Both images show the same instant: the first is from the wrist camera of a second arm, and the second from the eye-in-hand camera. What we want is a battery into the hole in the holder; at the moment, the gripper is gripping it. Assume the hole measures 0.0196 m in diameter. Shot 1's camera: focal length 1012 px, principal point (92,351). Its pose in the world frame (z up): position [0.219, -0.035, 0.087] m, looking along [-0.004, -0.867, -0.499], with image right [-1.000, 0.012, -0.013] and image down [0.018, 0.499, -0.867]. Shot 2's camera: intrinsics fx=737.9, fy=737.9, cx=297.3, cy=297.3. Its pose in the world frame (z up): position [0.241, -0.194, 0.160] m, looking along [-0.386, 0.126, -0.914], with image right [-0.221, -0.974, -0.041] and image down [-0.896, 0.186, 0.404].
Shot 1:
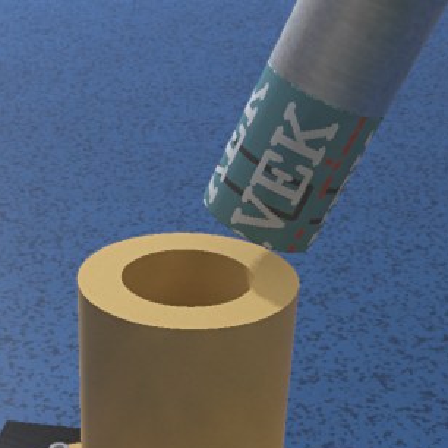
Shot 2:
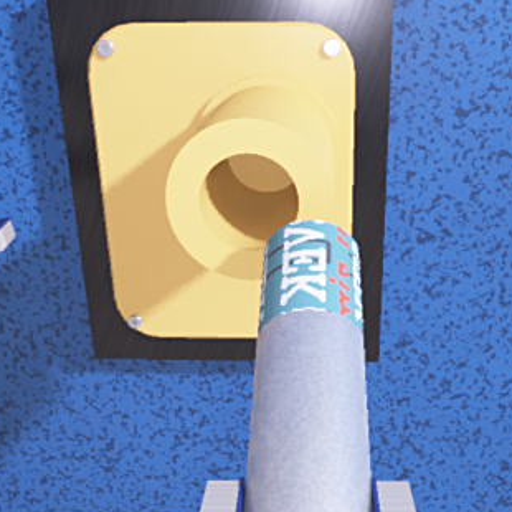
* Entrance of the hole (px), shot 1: (187,276)
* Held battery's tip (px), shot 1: (256,221)
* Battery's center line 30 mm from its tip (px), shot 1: (351,39)
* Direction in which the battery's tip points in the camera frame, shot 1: [-0.36, 0.78, 0.52]
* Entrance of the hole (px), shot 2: (249,203)
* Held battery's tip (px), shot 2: (311,255)
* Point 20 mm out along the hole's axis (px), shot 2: (237,236)
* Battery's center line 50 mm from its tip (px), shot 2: (308,486)
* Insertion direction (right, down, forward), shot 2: [0.04, -0.40, 0.91]
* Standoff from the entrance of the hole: 4.4 mm
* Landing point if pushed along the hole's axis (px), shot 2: (311,247)
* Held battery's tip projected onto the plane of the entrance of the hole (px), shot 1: (254,247)

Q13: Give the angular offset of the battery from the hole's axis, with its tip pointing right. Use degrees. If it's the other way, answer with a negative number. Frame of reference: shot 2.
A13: -5

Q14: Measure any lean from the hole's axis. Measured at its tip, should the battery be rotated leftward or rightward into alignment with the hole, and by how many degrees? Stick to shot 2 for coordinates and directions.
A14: Rightward, 5°

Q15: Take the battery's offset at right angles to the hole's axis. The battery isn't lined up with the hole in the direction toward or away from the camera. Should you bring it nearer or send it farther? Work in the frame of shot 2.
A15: Nearer

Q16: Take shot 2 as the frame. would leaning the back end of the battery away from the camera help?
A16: no

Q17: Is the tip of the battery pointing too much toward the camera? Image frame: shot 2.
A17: Yes

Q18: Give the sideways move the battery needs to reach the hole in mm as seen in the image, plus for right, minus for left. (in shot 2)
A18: -13.8 mm

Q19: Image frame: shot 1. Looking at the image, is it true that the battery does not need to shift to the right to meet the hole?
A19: Yes
